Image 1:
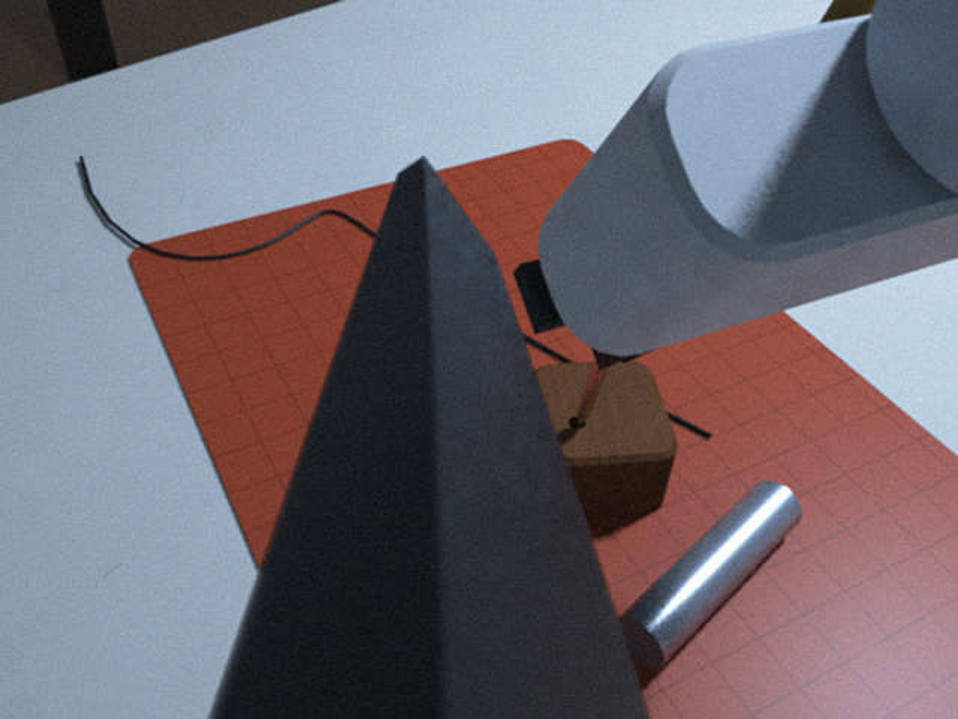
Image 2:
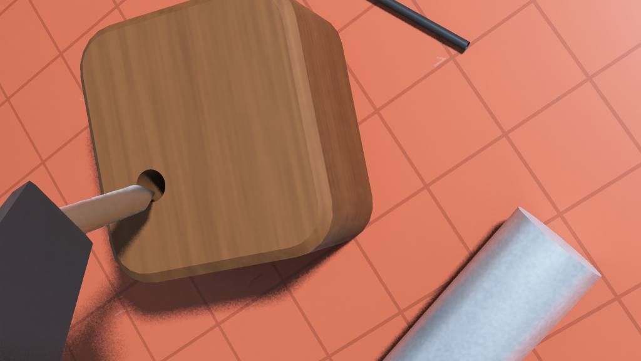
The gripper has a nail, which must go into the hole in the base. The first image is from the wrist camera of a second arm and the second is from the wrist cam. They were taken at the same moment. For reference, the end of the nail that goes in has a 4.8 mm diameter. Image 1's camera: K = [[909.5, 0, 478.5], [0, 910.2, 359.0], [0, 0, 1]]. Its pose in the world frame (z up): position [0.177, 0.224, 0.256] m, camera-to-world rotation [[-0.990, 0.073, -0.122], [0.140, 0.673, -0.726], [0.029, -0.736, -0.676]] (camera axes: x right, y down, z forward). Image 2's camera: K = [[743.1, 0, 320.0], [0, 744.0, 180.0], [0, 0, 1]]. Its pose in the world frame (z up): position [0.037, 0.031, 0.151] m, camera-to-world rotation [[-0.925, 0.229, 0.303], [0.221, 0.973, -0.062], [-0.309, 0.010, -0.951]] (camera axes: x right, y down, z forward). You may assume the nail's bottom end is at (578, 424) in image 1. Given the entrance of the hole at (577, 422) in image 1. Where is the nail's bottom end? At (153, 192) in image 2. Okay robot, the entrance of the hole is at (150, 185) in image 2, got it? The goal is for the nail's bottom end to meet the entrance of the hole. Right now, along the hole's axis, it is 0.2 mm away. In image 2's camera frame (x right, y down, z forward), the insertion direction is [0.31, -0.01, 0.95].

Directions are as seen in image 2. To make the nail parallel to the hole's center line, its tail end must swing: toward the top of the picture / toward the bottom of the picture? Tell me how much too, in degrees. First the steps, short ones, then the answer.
Tip at (153, 192)
20 mm back along its center line: (101, 210)
If it were straight, that would be at (86, 196)
The difference has a component of 15.4 px toward the bottom of the picture
At about 6.35 px/mm, that's 15.4 / 6.35 = 2.4 mm
Its tail end leans asin(2.4 / 20) = 7° that way, so its tip points toward the top of the picture
Answer: 7° up
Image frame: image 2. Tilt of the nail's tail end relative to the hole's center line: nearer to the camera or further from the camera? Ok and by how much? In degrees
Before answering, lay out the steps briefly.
Tip at (153, 192)
20 mm back along its center line: (101, 210)
If it were straight, that would be at (86, 196)
The difference has a component of 13.1 px nearer to the camera
At about 5.44 px/mm, that's 13.1 / 5.44 = 2.4 mm
Its tail end leans asin(2.4 / 20) = 7° that way, so its tip points further from the camera
Answer: 7° nearer
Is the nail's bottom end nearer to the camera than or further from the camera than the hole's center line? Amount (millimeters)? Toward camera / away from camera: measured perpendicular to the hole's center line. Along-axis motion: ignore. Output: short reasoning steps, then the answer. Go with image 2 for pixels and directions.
Image 2: tip at (153, 192), hole at (150, 185)
Image 1: tip at (578, 424), hole at (577, 422)
Let g be the gap along the axis, d the offset away from image 2's camera, and s the offset downward in image 2
s ≈ 1.3 mm
In image 2 it looks -0.4 mm out along the axis: 0.51 g + 0.86 d - 0.01 s = -0.4
In image 1 it looks -0.7 mm out along the axis: 0.7 g - 0.1 d - 0.71 s = -0.7
Solving: g = 0.2 mm, d = -0.6 mm
Answer: 0.6 mm nearer
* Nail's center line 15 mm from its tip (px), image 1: (589, 398)
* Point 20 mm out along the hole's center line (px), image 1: (583, 380)
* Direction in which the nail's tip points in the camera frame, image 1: [-0.14, 0.64, 0.76]
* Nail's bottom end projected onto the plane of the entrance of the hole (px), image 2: (153, 192)
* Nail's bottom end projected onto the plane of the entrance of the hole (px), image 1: (578, 425)
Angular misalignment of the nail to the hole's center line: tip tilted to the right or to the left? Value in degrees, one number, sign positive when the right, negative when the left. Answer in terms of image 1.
-8
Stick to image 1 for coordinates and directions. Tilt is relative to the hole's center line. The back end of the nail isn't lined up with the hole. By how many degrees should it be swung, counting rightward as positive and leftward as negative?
-8°
